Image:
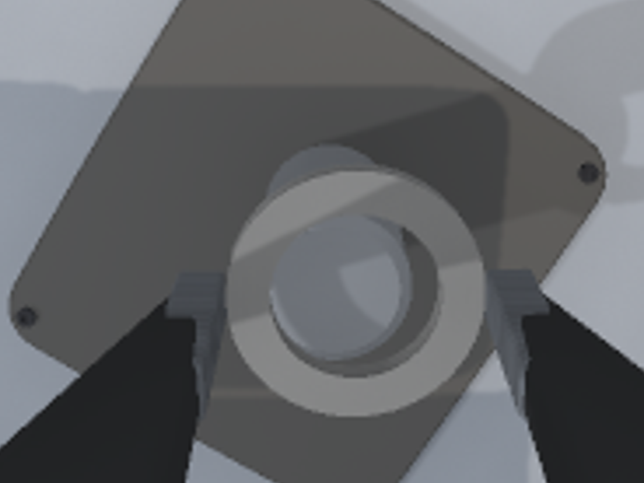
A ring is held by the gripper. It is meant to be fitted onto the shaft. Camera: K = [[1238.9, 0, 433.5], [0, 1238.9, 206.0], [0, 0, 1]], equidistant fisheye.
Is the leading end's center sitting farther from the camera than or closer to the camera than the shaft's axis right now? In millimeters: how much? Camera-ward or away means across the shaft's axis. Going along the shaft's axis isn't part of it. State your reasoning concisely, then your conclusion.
Leading end at [354, 287], shaft at [333, 291]
Gap along the axis ≈ 6.5 mm
Pushed straight on, it lands at [353, 273]
Its miss has a component of 16.3 px closer to the camera
Scale that way ≈ 6.11 px/mm
Offset = 16.3 / 6.11 = 2.7 mm
Final answer: 2.7 mm closer

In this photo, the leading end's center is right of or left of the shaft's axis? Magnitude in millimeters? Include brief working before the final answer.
Leading end at [354, 287], shaft at [333, 291]
Gap along the axis ≈ 6.5 mm
Pushed straight on, it lands at [353, 273]
Its miss has a component of 20.9 px right
Scale that way ≈ 6.45 px/mm
Offset = 20.9 / 6.45 = 3.2 mm
Final answer: 3.2 mm right
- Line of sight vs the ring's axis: 19°
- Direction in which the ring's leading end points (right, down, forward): [-0.13, -0.26, 0.96]
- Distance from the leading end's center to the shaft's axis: 4.2 mm
